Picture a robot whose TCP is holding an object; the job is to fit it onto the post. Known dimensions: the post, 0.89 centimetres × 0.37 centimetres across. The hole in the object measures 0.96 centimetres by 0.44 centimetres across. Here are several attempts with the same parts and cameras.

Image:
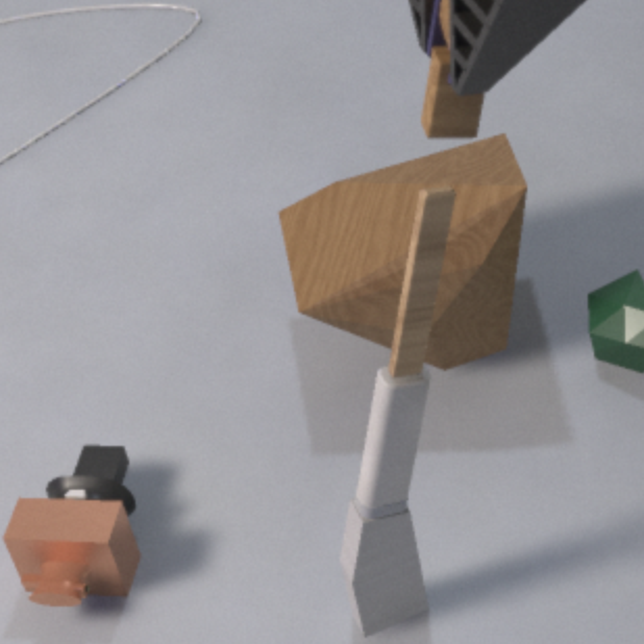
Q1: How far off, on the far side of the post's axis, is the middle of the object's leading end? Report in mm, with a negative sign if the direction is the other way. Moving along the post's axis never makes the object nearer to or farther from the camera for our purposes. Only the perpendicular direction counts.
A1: 4.9
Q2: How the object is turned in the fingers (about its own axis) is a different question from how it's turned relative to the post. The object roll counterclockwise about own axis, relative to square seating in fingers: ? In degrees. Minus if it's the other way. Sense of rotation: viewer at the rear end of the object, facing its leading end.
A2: -10
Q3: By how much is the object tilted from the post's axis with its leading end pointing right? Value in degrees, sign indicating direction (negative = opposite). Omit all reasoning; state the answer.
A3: 0
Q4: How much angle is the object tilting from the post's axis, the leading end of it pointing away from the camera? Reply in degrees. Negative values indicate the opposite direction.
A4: -1
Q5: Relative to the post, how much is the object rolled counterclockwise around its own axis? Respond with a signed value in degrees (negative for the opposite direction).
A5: -10

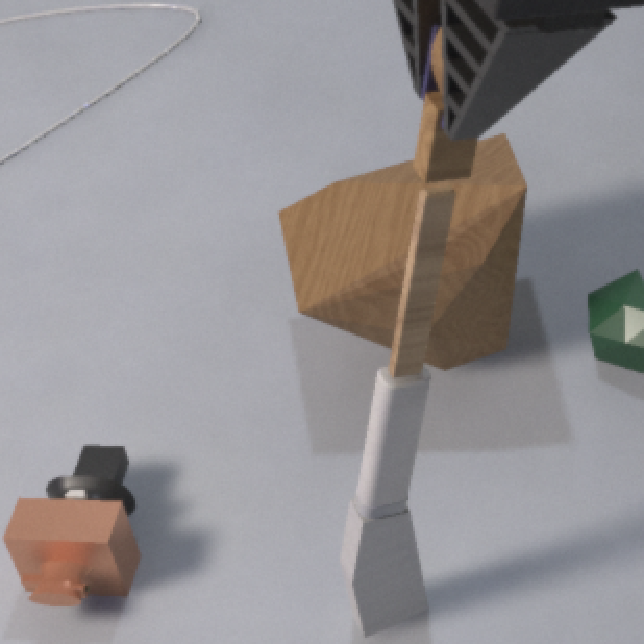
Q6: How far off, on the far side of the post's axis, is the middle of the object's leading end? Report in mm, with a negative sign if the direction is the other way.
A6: 0.0
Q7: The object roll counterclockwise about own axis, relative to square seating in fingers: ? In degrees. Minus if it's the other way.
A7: 0
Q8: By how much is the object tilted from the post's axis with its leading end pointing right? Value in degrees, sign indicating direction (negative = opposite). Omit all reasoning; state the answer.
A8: 0
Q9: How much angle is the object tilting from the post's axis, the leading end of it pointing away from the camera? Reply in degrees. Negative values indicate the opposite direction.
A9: 0
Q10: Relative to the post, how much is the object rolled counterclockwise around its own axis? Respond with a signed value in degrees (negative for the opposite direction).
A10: 0

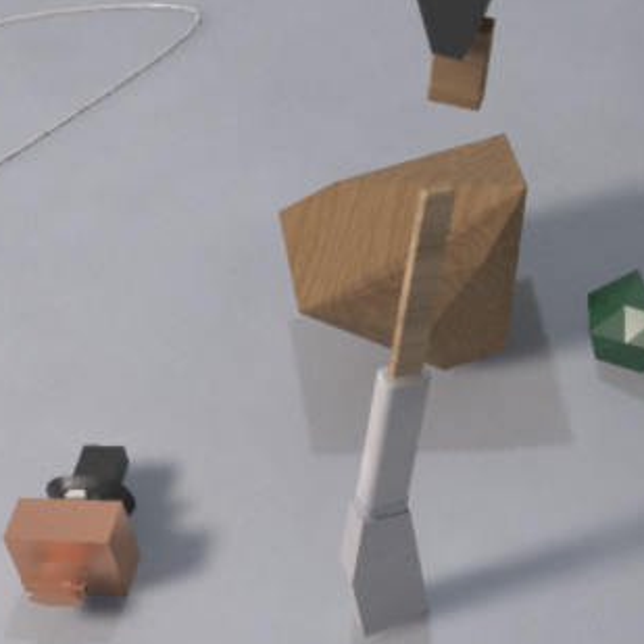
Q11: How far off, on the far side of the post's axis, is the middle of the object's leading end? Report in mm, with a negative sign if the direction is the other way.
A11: 0.0
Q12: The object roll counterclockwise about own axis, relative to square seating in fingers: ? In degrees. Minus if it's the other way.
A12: 0
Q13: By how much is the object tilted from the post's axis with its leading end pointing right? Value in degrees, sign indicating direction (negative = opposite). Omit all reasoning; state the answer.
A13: 2
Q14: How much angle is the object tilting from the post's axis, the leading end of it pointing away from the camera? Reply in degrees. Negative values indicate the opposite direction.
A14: 1
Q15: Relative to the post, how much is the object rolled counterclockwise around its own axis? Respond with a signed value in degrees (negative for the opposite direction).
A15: -36

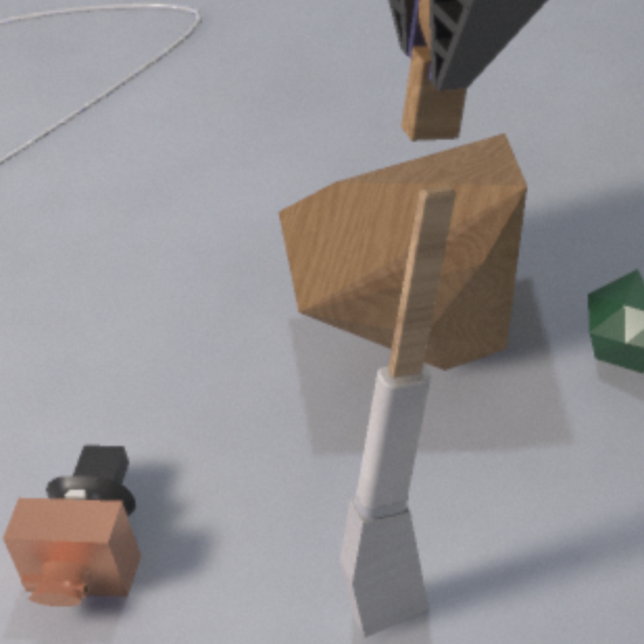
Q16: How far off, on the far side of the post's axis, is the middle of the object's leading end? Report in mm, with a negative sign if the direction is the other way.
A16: 1.4
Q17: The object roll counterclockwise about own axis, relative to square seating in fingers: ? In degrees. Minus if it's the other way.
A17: -4
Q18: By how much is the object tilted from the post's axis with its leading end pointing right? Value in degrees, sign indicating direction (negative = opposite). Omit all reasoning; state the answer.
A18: 1
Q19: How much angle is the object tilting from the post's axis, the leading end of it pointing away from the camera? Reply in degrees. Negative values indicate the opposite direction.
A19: -6
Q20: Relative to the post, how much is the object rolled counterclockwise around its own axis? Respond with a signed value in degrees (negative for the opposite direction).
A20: -4

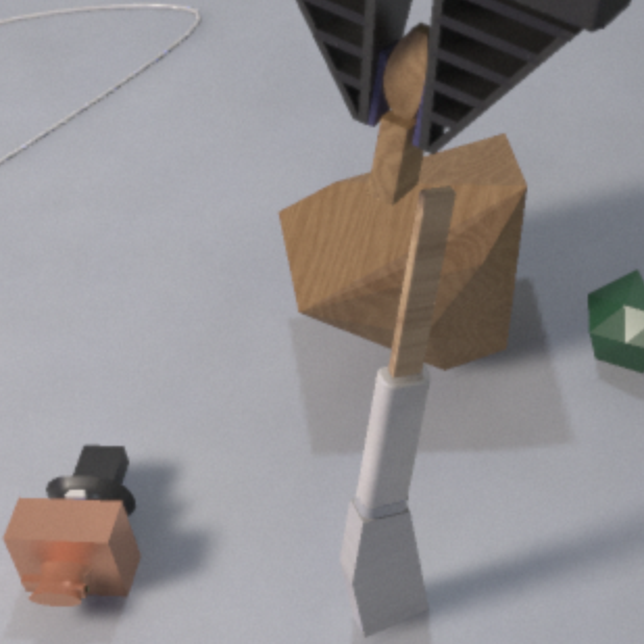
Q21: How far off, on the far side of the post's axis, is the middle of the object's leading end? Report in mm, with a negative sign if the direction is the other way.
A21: -6.1
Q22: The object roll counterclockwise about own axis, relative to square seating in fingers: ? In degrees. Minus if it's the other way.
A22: 0
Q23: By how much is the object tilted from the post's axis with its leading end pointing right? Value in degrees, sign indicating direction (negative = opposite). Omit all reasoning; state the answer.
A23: -1
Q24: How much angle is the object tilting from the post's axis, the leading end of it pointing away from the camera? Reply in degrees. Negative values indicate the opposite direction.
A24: -3
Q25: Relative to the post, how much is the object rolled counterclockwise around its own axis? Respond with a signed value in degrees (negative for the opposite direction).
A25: 37

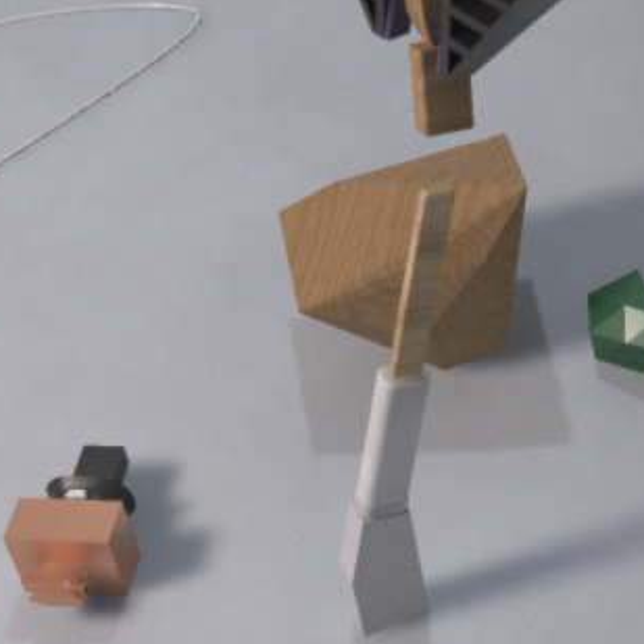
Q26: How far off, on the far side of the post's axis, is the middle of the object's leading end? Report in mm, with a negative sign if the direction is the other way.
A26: 1.8
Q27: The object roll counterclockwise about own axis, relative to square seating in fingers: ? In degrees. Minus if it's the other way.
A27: -24
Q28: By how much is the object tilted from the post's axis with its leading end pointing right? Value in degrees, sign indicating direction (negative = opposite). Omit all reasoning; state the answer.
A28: 14
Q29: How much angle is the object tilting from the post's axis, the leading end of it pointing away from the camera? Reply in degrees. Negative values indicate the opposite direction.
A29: -14
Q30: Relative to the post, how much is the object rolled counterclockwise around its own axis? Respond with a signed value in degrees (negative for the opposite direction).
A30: -1

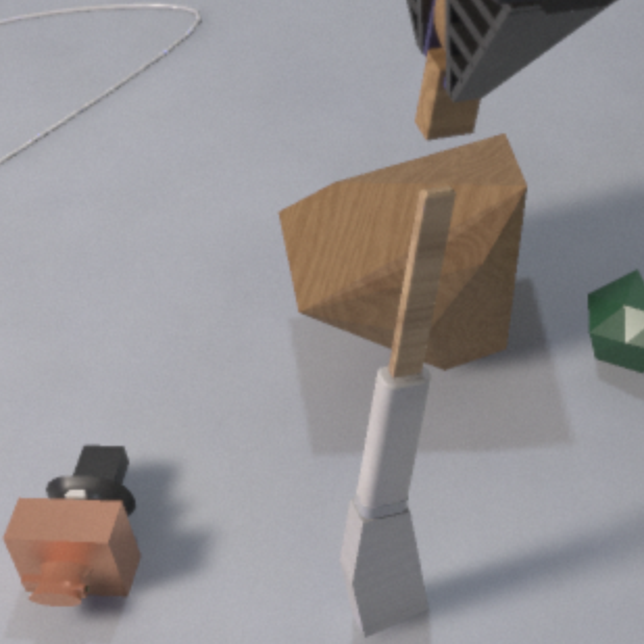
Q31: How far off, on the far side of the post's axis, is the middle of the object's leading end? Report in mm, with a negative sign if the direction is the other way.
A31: -3.5
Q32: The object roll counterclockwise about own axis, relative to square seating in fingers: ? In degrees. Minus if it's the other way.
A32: 0
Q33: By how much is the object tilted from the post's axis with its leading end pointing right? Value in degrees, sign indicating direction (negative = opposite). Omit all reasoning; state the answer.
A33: -1
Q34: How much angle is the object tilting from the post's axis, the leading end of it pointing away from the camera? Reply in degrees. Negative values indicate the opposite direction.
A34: 6
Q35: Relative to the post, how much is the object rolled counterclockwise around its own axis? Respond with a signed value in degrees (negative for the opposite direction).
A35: 0
